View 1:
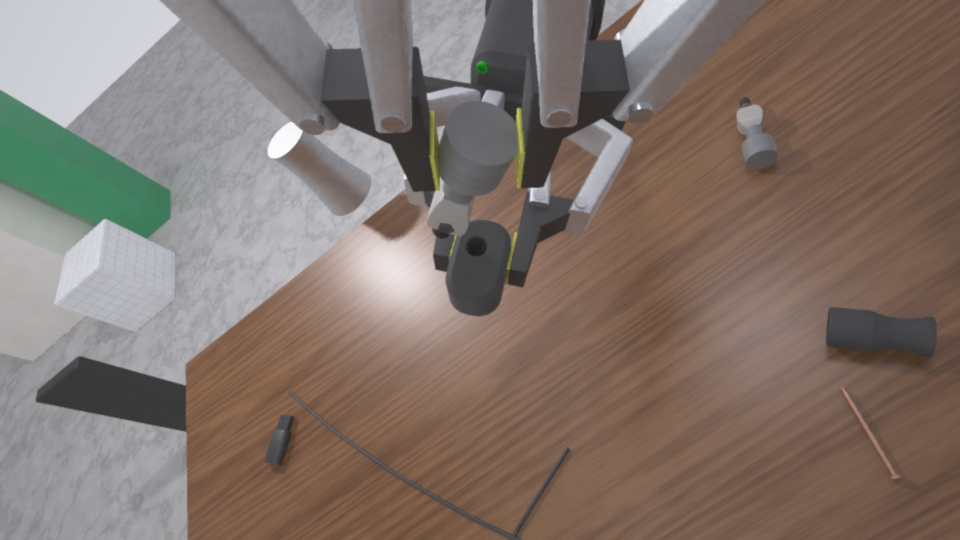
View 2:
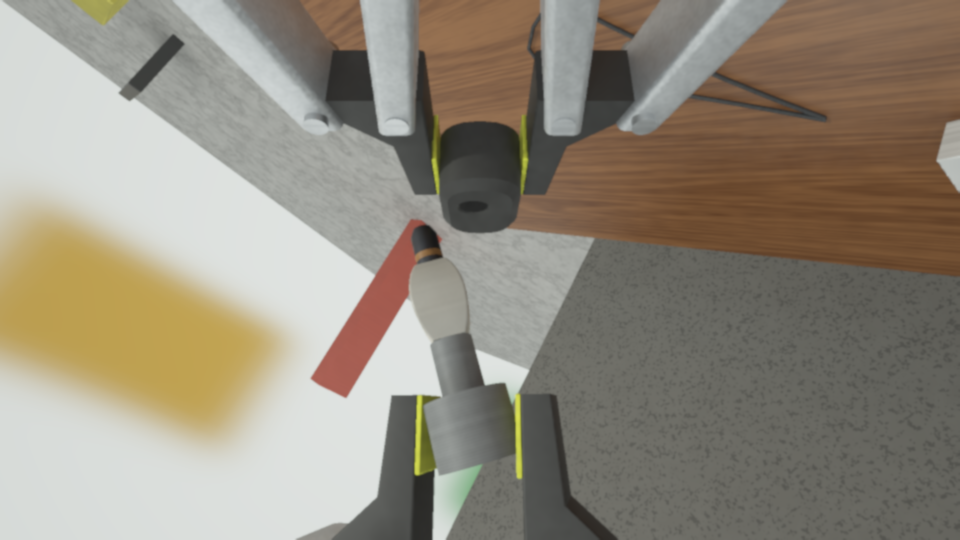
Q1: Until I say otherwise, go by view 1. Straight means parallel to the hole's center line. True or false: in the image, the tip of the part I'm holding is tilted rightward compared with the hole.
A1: False

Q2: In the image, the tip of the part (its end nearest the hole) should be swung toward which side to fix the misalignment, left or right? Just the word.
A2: right

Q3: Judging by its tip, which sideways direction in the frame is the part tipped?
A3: Left

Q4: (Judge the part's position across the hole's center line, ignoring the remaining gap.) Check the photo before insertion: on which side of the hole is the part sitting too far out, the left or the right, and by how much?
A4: The left, 11.3 mm

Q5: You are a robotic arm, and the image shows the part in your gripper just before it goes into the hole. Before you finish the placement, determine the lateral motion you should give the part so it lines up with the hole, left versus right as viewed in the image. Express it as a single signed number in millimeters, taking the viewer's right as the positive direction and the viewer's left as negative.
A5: +11.3 mm

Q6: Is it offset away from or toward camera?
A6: Away

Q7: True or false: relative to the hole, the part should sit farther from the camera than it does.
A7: False

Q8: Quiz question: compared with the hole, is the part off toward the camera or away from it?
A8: Away from it
